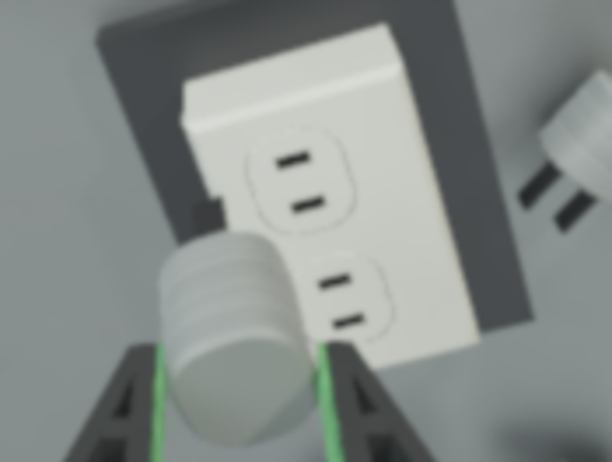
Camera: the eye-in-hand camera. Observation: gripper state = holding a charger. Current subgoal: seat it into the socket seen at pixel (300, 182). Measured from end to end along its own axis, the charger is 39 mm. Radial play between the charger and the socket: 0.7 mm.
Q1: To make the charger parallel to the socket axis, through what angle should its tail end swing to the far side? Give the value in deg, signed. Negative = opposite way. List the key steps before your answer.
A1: Tip at (218, 224)
30 mm back along its center line: (238, 348)
If it were straight, that would be at (222, 338)
The difference has a component of 12.0 px to the far side
At about 4.75 px/mm, that's 12.0 / 4.75 = 2.5 mm
Its tail end leans asin(2.5 / 30) = 5° that way, so its tip points to the near side
Answer: -5
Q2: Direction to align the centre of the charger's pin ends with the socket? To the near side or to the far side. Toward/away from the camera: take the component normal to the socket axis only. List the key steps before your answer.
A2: Tip at (218, 224), socket at (300, 182)
Gap along the axis ≈ 29.2 mm
Pushed straight in, it lands at (216, 143)
Its miss has a component of 47.7 px to the near side
Scale that way ≈ 3.75 px/mm
Offset = 47.7 / 3.75 = 12.7 mm
Answer: Far side
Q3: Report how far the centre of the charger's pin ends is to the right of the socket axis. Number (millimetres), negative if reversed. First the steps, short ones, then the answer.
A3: Tip at (218, 224), socket at (300, 182)
Gap along the axis ≈ 29.2 mm
Pushed straight in, it lands at (216, 143)
Its miss has a component of 79.7 px left
Scale that way ≈ 4.38 px/mm
Offset = 79.7 / 4.38 = 18.2 mm
Answer: -18.2
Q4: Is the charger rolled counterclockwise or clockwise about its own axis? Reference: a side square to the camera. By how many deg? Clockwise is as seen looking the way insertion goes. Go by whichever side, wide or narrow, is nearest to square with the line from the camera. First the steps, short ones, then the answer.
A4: Across its tip, its midline runs from (203, 229) to (233, 219)
Square to the camera, that would run from (203, 227) to (234, 221)
So it's rolled about 13° counterclockwise
Answer: Counterclockwise, 13°
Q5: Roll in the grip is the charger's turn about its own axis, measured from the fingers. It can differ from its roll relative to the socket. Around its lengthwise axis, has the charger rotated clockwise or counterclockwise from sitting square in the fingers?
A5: Counterclockwise
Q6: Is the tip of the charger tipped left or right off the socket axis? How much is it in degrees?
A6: Left, 5°
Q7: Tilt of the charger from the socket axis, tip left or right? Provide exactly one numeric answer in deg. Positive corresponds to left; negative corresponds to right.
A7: 5
